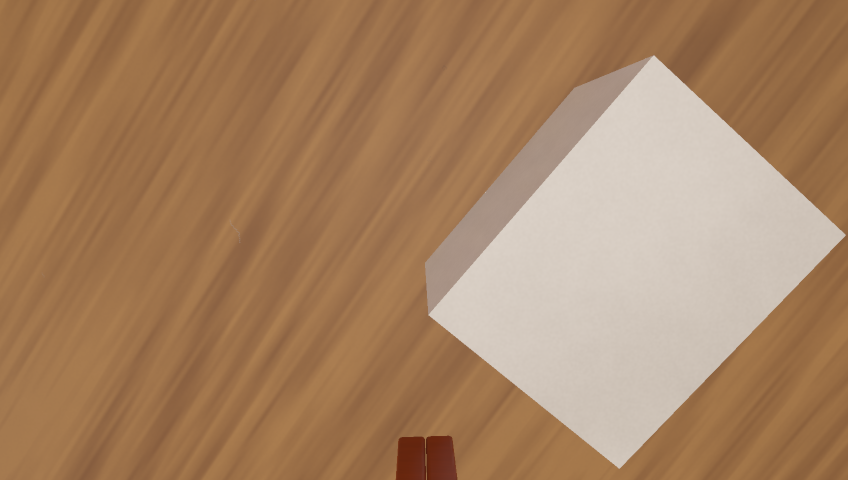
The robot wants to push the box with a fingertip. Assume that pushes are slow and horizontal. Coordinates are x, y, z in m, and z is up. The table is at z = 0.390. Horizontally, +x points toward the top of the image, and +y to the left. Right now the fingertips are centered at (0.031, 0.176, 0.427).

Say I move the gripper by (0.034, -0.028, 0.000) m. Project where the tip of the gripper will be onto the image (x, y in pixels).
(547, 323)

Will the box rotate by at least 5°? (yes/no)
no
